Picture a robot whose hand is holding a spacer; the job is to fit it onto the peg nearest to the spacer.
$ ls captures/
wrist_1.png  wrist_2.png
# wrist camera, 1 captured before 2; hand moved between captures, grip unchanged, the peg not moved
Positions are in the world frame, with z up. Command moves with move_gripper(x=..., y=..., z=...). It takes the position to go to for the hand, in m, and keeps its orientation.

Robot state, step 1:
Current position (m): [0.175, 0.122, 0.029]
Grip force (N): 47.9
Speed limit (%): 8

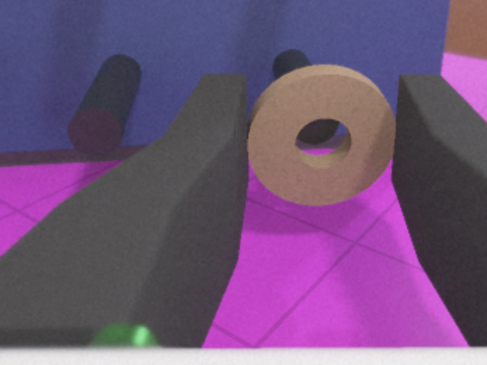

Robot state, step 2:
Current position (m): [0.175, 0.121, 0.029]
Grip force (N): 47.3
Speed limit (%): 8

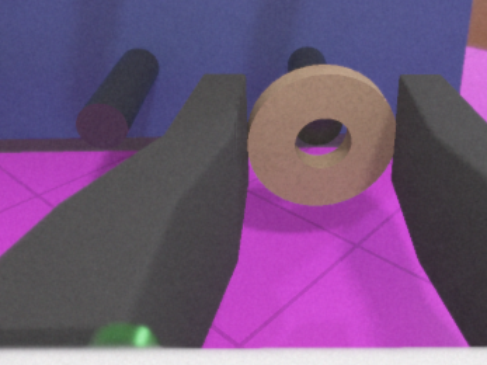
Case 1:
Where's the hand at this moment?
[0.175, 0.121, 0.029]
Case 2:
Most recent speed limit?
8%
